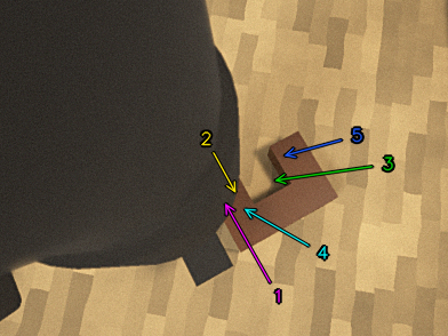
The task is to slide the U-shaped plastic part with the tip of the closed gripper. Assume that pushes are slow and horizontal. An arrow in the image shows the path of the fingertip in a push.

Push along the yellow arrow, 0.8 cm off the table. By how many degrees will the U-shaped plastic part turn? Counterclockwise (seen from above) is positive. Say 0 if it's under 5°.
15

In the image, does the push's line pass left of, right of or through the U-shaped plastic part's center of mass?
Left of it

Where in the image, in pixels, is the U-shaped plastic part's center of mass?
[271, 196]

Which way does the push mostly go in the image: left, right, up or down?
down
